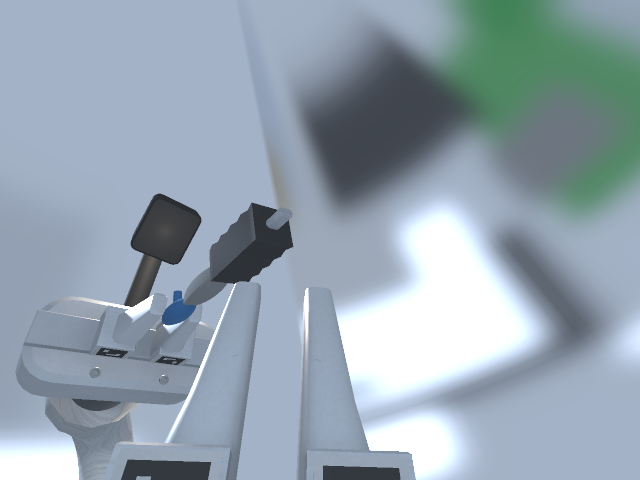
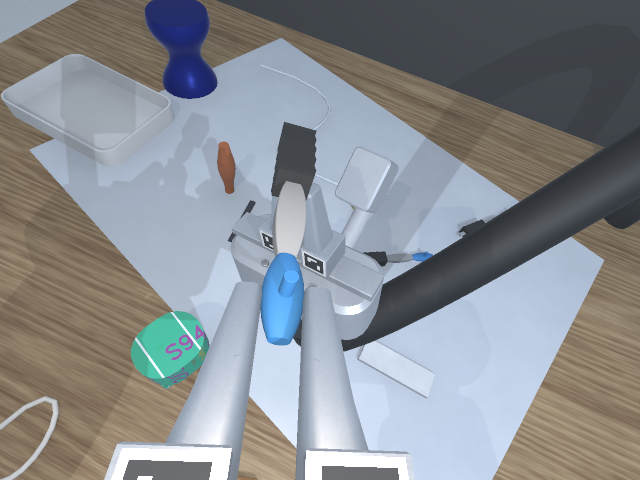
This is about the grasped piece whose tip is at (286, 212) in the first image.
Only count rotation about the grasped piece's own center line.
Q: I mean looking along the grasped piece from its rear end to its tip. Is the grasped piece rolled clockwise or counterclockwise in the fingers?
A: clockwise
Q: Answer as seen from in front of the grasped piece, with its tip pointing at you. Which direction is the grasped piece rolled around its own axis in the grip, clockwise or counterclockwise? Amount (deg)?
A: counterclockwise, 9°
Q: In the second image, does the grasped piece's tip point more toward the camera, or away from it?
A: away
